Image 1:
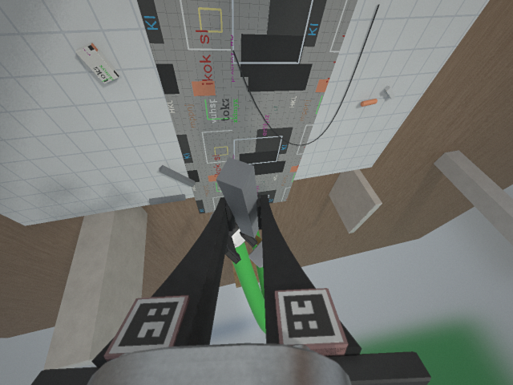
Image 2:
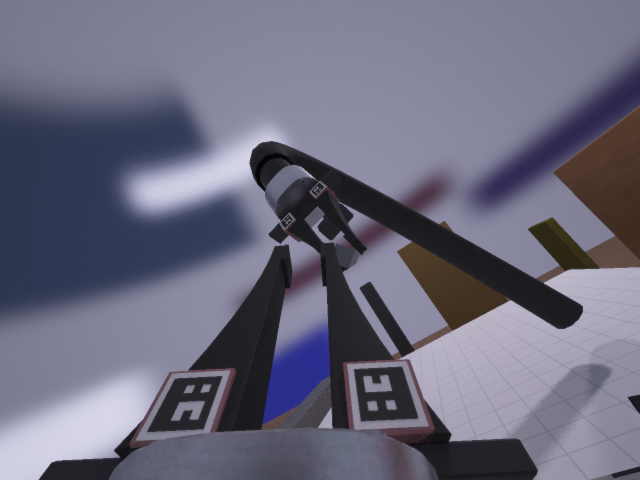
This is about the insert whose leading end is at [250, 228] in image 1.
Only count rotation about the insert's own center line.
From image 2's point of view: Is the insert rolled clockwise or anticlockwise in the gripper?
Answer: Anticlockwise
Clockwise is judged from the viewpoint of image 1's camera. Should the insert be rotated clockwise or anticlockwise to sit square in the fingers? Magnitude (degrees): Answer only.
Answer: 26.5 degrees anticlockwise
